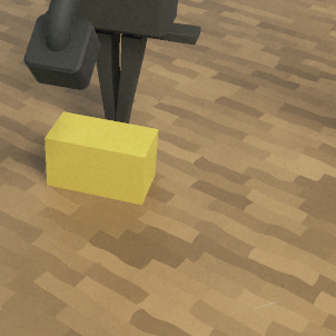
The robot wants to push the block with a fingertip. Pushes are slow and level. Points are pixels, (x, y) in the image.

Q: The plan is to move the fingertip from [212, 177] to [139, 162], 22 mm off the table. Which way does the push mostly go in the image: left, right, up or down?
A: left

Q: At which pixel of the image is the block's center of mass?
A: [101, 157]

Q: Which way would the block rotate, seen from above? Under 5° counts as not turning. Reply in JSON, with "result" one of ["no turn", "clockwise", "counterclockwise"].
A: {"result": "no turn"}
